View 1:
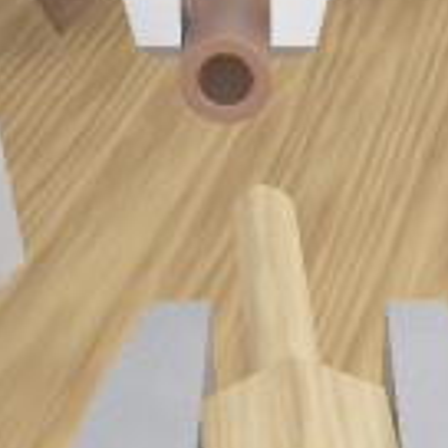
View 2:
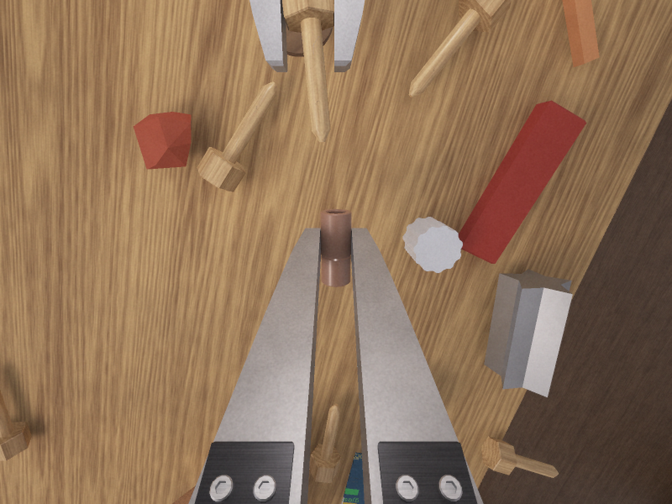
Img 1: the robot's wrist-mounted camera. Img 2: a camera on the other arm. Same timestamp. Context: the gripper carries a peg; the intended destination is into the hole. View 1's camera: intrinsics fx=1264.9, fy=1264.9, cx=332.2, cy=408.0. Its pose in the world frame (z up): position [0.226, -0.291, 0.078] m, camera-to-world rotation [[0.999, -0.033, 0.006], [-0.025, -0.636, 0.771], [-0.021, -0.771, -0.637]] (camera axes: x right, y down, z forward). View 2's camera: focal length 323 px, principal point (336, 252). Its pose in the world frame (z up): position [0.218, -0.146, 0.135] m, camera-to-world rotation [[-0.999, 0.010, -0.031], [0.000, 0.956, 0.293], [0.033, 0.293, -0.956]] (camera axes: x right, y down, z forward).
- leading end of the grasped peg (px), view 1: (260, 191)
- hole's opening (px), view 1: (225, 81)
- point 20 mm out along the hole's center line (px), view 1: (219, 147)
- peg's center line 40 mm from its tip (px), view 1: (290, 410)
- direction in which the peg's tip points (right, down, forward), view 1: [-0.12, -0.69, 0.72]
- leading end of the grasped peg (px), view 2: (322, 142)
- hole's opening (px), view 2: (336, 211)
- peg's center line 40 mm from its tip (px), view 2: (311, 30)
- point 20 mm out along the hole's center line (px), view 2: (336, 162)
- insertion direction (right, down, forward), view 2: [0.00, 0.95, 0.30]
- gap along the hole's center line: 27.8 mm
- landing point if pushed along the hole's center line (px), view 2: (323, 210)
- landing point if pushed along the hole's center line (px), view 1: (264, 95)
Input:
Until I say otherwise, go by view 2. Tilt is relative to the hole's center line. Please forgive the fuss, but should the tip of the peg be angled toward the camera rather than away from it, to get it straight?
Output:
No
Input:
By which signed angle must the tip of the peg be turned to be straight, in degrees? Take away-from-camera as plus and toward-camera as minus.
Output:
+5.1°
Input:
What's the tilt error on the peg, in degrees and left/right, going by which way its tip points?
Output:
5.3° right
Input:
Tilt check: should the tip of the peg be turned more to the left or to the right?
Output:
left
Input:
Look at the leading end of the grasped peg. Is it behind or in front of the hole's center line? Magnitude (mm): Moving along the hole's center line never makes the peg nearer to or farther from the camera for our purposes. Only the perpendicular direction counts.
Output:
behind, 2.2 mm
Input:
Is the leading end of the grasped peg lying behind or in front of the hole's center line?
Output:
behind
